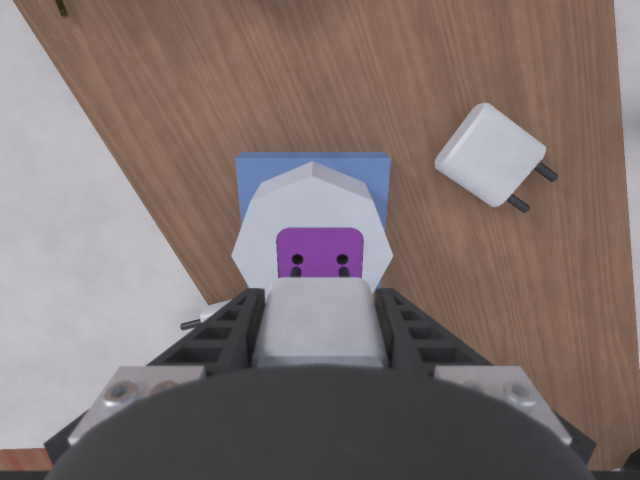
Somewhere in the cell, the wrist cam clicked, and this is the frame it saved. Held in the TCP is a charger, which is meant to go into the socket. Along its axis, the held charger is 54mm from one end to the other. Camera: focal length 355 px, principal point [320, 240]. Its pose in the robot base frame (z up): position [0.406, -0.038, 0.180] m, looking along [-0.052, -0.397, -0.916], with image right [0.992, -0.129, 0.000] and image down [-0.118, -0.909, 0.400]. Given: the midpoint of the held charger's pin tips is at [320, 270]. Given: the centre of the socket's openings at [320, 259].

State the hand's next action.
It's lined up and straight, so push it straight in.

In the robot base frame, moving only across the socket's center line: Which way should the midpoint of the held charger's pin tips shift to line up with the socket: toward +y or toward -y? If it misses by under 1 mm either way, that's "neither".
neither

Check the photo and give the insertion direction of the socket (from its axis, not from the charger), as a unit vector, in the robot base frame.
[0.00, 0.00, -1.00]

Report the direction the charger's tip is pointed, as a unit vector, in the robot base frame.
[0.00, 0.00, -1.00]

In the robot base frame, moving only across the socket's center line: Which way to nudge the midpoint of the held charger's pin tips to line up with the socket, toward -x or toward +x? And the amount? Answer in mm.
0.0 mm

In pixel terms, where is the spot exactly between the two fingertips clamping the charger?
[320, 311]

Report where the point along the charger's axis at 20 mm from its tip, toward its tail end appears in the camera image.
[320, 298]

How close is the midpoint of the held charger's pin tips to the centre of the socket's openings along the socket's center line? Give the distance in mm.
9.9 mm

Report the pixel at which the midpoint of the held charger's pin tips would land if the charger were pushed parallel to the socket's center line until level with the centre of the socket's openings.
[320, 259]

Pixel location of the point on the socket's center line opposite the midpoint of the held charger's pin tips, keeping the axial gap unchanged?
[320, 270]
